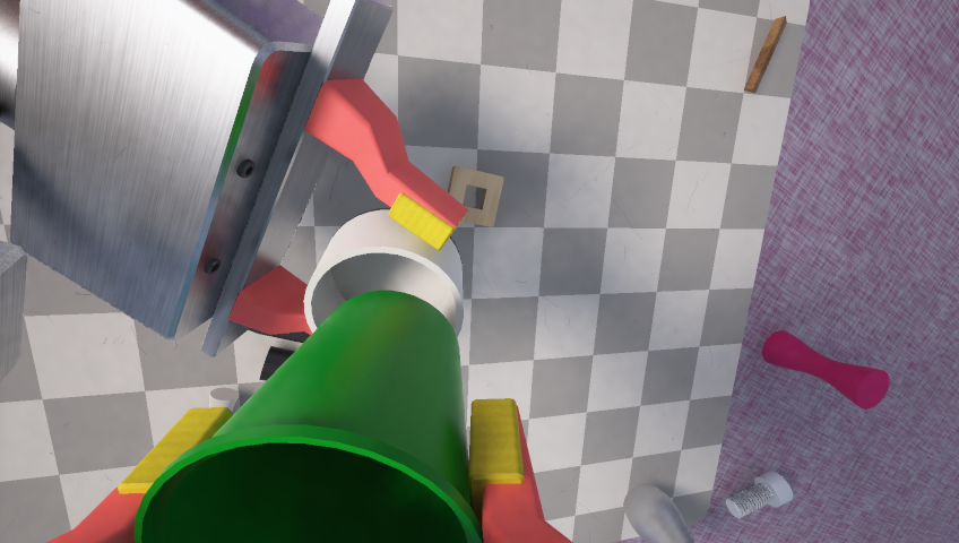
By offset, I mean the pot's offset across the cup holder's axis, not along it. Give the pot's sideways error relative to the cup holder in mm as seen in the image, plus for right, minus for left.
+3.5 mm
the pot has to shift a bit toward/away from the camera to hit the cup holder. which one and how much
toward, 1.8 mm
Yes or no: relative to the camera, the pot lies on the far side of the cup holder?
Yes
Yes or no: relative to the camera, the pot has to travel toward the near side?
Yes
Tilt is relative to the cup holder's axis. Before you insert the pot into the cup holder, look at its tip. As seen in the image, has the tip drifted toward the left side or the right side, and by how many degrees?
The right side, 6 degrees
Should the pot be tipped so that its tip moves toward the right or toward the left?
Its tip should move toward the left.
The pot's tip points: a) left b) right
b
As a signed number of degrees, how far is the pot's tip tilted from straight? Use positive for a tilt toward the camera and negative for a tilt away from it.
-8°
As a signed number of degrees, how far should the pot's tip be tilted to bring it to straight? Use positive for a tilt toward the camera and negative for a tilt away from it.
+8°
